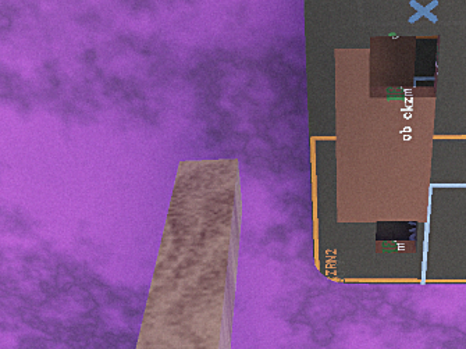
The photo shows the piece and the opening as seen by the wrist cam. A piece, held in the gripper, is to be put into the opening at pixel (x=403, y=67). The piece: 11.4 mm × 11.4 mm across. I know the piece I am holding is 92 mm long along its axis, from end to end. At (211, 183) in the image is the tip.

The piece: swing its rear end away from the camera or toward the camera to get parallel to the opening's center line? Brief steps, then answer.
Tip at (211, 183)
30 mm back along its center line: (197, 276)
If it were straight, that would be at (186, 288)
The difference has a component of 11.9 px toward the camera
At about 4.38 px/mm, that's 11.9 / 4.38 = 2.7 mm
Its rear end leans asin(2.7 / 30) = 5° that way, so its tip points away from the camera
So: Away
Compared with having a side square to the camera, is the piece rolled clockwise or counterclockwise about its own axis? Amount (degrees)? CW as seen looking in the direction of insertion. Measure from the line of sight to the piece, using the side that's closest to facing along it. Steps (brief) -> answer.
Across its tip, its midline runs from (185, 184) to (238, 182)
Square to the camera, that would run from (185, 179) to (237, 187)
So it's rolled about 13° counterclockwise
So: 13 degrees counterclockwise
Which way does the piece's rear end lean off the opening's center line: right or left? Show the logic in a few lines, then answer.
Tip at (211, 183)
30 mm back along its center line: (197, 276)
If it were straight, that would be at (186, 288)
The difference has a component of 10.8 px right
At about 5.99 px/mm, that's 10.8 / 5.99 = 1.8 mm
Its rear end leans asin(1.8 / 30) = 3° that way, so its tip points left
So: Right
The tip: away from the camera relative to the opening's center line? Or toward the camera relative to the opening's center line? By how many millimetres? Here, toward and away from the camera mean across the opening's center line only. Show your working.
Tip at (211, 183), opening at (403, 67)
Gap along the axis ≈ 1.0 mm
Pushed straight in, it lands at (212, 181)
Its miss has a component of 129.3 px away from the camera
Scale that way ≈ 4.48 px/mm
Offset = 129.3 / 4.48 = 28.9 mm
So: 28.9 mm away
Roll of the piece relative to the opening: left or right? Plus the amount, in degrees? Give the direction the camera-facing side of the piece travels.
0 degrees
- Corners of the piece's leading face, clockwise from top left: (182, 161), (236, 159), (240, 205), (188, 207)
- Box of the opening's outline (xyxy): [369, 35, 440, 97]
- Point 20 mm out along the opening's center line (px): (411, 126)
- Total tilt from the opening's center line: 6 degrees
